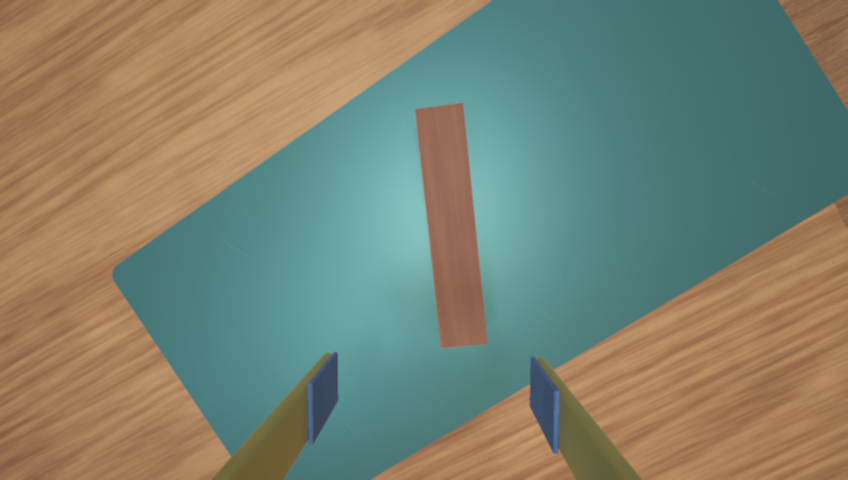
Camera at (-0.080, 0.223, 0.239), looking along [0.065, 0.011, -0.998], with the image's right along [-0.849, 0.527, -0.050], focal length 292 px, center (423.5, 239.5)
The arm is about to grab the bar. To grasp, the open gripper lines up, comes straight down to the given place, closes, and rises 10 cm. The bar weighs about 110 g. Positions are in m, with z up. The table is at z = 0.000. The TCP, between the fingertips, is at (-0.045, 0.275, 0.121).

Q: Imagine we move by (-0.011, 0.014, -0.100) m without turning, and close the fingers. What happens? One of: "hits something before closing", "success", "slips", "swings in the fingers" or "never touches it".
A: success

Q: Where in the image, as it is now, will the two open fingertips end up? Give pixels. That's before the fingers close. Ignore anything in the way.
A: (405, 316) and (510, 318)

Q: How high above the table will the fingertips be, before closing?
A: 0.020 m

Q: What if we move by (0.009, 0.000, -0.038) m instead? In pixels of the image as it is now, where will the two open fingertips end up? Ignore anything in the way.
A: (348, 349) and (492, 352)

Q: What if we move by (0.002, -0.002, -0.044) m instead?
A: (359, 335) and (499, 338)

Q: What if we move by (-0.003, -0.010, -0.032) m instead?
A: (353, 326) and (505, 329)

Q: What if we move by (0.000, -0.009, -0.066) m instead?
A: (366, 312) and (490, 314)

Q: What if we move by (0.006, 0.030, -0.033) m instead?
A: (379, 398) and (529, 403)

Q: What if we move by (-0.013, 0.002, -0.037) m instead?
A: (383, 333) and (531, 336)

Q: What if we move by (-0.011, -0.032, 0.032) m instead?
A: (276, 323) and (538, 328)
